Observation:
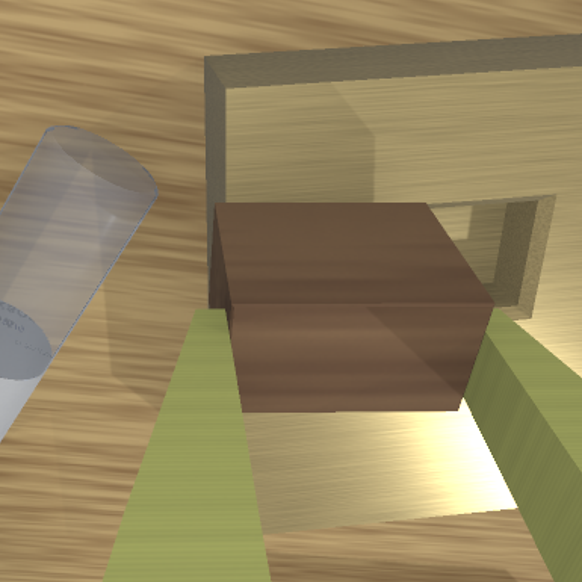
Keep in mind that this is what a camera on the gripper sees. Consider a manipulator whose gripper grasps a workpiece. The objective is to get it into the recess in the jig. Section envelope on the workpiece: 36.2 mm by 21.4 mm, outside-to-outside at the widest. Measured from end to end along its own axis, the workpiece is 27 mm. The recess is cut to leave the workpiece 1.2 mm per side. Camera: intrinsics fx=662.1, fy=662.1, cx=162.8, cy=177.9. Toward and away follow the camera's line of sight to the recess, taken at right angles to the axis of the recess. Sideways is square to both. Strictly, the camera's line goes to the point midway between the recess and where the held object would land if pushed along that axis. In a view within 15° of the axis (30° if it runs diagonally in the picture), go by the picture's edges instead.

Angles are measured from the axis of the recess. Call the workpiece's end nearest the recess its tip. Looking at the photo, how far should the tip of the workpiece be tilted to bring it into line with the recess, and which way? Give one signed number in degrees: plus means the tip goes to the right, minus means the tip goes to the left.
-7°
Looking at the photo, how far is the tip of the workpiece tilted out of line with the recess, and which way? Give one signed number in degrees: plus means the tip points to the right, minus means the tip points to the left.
7°
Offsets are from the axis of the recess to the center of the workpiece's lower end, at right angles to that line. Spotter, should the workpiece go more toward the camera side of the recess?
No
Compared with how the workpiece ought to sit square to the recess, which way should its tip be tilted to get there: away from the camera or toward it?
Away from the camera
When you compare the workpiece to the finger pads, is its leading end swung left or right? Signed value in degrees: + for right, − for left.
0
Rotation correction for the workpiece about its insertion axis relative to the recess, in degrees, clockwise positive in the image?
-3
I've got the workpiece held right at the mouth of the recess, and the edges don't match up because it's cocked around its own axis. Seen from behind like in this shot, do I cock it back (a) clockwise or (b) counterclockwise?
b
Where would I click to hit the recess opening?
(437, 267)
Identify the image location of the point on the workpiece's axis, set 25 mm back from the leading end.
(349, 354)
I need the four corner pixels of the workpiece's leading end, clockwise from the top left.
(214, 201), (425, 201), (401, 298), (208, 299)
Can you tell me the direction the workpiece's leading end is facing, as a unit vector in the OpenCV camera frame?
[-0.02, -0.50, 0.87]
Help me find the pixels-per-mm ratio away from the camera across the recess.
4.2
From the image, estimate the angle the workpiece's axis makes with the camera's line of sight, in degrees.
39 degrees
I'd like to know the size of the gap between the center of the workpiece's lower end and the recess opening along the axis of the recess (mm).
4.8 mm
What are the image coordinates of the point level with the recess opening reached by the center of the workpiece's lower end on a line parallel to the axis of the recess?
(304, 239)
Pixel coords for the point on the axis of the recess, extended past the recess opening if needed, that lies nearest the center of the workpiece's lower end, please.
(449, 280)
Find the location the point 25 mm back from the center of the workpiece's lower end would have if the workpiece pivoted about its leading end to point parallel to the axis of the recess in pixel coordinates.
(363, 336)
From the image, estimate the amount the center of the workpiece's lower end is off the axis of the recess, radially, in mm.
27.7 mm
